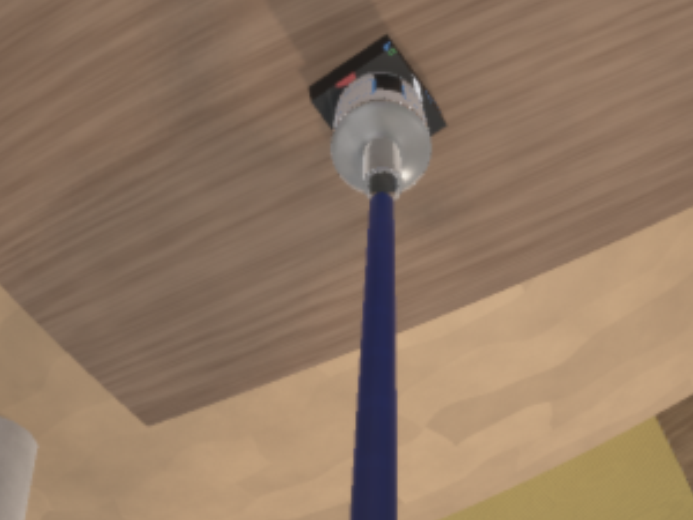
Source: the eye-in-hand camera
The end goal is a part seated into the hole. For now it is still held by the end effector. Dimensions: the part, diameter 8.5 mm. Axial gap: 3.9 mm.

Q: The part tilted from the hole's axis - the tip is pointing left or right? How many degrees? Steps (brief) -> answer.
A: Tip at x=381, y=203
50 mm back along its center line: x=380, y=276
If it were straight, that would be at x=384, y=275
The difference has a component of 4.7 px left
At about 3.6 px/mm, that's 4.7 / 3.6 = 1.3 mm
Its rear end leans asin(1.3 / 50) = 1° that way, so its tip points right
So: right, 1°

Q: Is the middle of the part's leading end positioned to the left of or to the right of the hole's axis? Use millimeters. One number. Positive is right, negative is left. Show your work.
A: Tip at x=381, y=203, hole at x=382, y=185
Gap along the axis ≈ 3.9 mm
Pushed straight in, it lands at x=381, y=199
Its miss has a component of 1.9 px left
Scale that way ≈ 2.89 px/mm
Offset = 1.9 / 2.89 = 0.7 mm
So: -0.7

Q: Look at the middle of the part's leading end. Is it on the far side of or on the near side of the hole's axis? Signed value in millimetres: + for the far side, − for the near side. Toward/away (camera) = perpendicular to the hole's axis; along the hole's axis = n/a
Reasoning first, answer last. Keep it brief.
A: Tip at x=381, y=203, hole at x=382, y=185
Gap along the axis ≈ 3.9 mm
Pushed straight in, it lands at x=381, y=199
Its miss has a component of 13.8 px to the far side
Scale that way ≈ 2.66 px/mm
Offset = 13.8 / 2.66 = 5.2 mm
So: +5.2

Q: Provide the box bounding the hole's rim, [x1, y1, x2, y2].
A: [367, 171, 397, 199]

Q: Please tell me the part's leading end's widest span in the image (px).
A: 25 px

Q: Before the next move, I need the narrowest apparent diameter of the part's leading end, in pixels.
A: 22 px

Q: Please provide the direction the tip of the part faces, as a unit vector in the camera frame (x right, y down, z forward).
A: [0.03, -0.43, 0.90]

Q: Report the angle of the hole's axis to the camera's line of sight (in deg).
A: 22°

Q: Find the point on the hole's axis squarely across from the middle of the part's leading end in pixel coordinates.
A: x=383, y=189
